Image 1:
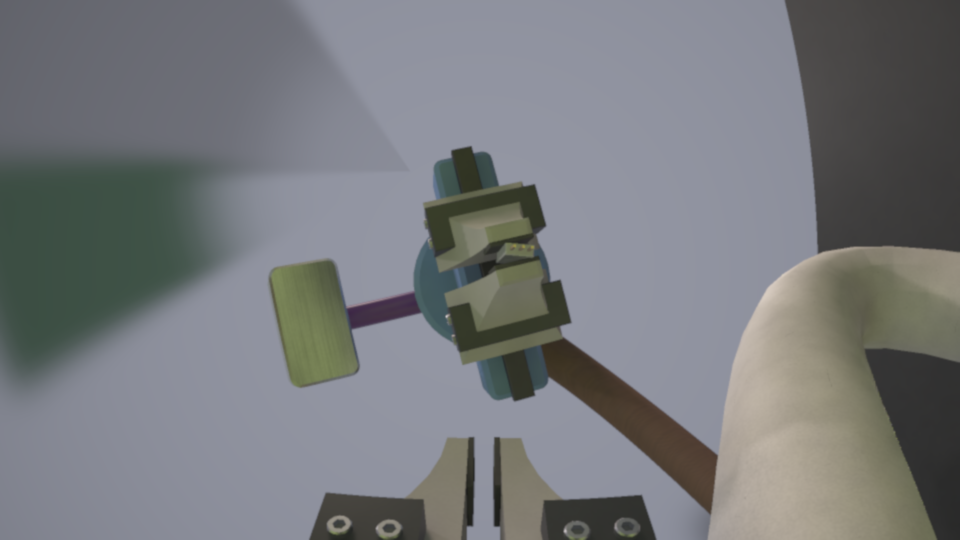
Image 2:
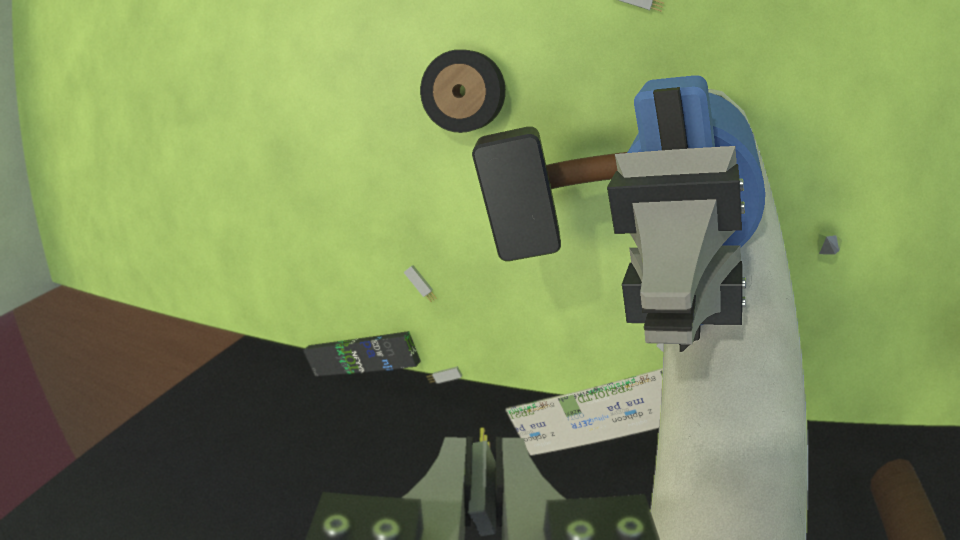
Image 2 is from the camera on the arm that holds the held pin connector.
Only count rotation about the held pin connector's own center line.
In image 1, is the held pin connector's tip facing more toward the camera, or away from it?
toward
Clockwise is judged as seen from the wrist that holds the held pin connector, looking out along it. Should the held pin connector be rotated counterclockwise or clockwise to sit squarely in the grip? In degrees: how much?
clockwise, 17.6°
